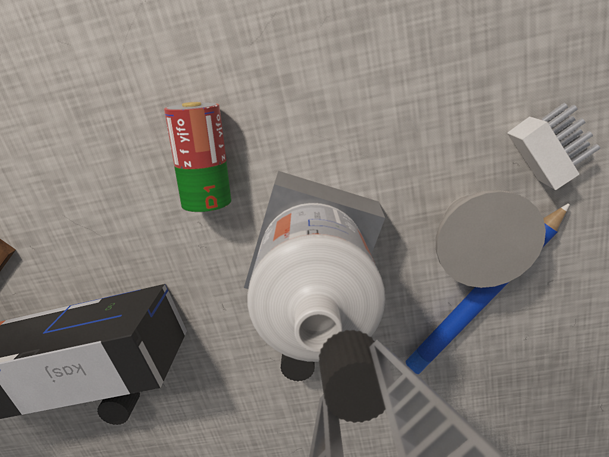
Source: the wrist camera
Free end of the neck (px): (318, 331)
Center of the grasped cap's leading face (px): (349, 357)
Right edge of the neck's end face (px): (342, 328)
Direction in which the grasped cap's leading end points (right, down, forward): [-0.04, -0.26, 0.96]
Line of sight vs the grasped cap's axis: 33.8°
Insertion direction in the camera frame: [0.00, -0.29, 0.96]
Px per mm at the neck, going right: 3.0

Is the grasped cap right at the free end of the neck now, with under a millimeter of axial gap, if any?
Yes
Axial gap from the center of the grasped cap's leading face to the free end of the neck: 0.7 mm
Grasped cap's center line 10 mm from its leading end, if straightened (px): (352, 376)
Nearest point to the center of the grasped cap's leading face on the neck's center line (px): (318, 332)
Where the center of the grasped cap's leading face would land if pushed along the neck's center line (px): (349, 356)

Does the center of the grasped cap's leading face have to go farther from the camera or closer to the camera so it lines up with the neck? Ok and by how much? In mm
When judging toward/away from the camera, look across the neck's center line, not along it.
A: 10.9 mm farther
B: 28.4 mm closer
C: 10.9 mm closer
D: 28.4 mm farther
C

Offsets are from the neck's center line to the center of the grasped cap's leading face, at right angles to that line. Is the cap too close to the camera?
No.
